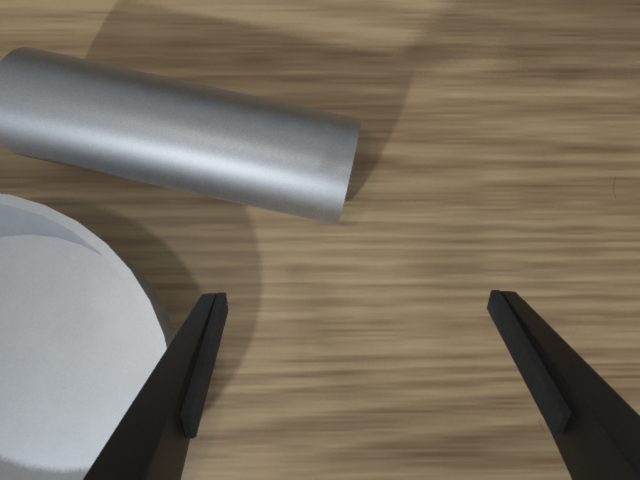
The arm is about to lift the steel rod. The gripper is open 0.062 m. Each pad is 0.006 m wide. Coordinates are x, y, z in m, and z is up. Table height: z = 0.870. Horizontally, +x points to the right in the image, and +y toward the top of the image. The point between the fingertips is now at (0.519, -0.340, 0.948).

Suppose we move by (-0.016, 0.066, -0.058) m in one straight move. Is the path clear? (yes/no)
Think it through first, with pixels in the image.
Path of the gripper's tip: (358, 299) to (299, 115)
Height above the table: 0.078 m to 0.021 m
After 0.062 m, a finger hits the steel rod at (218, 161).
Answer: no

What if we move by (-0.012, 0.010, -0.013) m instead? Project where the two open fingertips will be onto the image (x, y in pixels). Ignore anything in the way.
(192, 261) and (422, 260)

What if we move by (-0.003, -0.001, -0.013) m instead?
(224, 300) and (457, 299)

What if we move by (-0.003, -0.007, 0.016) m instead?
(194, 341) and (503, 338)

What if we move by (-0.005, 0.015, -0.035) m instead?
(233, 248) and (428, 246)

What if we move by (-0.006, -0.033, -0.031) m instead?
(225, 406) and (431, 404)
